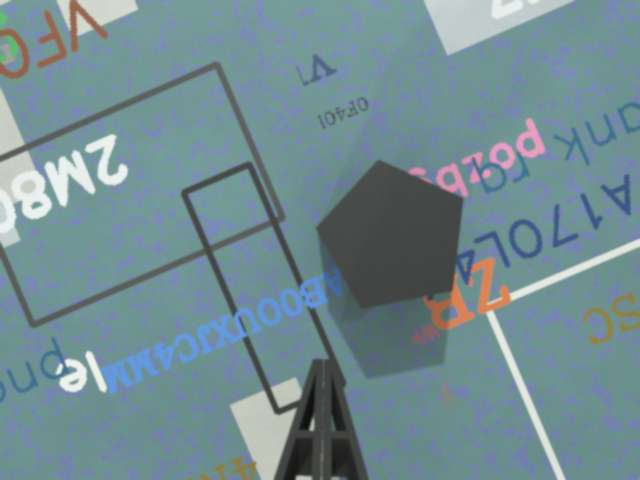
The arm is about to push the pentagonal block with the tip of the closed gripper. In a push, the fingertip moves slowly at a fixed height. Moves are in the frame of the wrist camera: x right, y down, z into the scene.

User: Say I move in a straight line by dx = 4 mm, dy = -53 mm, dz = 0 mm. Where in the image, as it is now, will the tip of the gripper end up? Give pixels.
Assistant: (336, 218)

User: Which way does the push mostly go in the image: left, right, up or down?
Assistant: up

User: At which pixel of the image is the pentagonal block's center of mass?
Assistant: (387, 237)

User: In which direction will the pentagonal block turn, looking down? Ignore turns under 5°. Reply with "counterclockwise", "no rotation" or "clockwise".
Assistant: clockwise

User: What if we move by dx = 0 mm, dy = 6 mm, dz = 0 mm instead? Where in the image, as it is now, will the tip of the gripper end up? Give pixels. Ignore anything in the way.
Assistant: (323, 394)

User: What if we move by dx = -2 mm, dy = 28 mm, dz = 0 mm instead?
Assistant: (317, 459)
